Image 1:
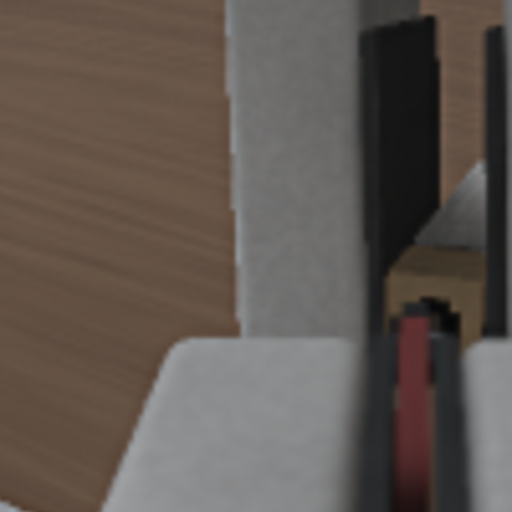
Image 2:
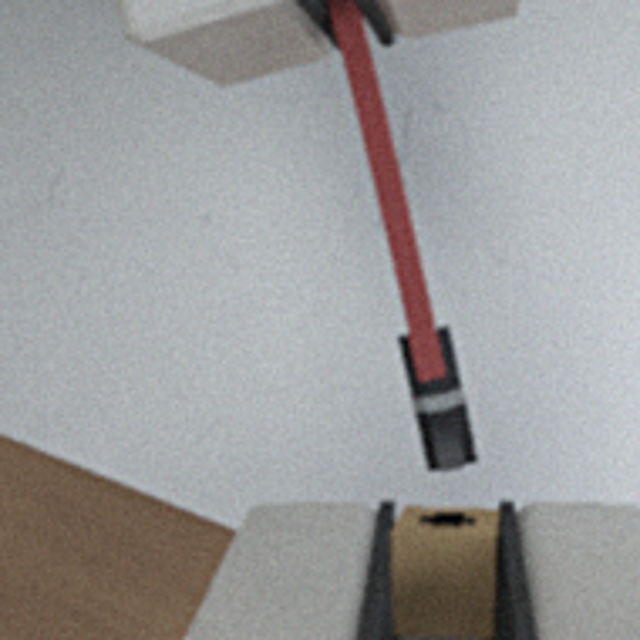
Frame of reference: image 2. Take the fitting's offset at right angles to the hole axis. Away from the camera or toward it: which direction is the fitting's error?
Toward the camera.

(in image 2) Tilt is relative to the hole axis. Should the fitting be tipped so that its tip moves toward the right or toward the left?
Its tip should move toward the left.

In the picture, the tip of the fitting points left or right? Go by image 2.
right

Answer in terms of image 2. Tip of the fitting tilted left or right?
Right
